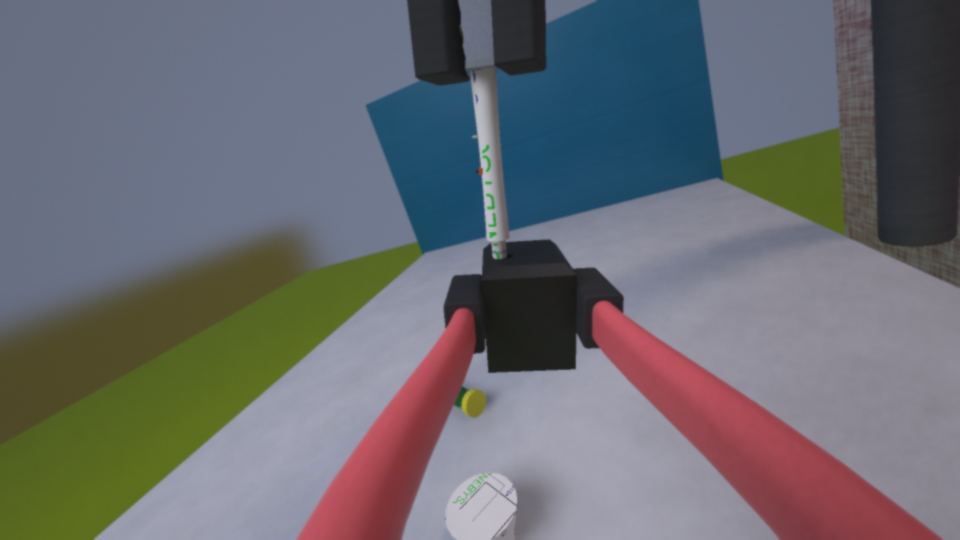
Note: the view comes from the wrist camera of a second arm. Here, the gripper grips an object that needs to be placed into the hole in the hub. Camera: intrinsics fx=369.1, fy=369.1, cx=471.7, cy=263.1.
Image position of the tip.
[499, 256]
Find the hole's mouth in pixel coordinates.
[504, 256]
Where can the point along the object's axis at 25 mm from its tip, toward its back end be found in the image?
[490, 157]
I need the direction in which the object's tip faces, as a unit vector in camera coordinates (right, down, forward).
[0.11, 0.94, 0.32]
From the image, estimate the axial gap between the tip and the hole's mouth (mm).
0.2
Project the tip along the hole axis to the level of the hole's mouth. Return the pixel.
[500, 257]
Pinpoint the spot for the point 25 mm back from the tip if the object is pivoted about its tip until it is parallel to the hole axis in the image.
[494, 157]
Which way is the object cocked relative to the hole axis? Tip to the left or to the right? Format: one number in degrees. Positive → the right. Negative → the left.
2
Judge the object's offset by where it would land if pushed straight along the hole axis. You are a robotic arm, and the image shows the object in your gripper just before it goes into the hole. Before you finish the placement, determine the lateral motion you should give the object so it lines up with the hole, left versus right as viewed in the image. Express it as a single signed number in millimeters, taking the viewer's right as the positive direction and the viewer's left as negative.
+1.3 mm
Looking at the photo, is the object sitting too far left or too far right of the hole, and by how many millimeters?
Too far left, 1.3 mm
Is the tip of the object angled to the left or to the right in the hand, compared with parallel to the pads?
Right
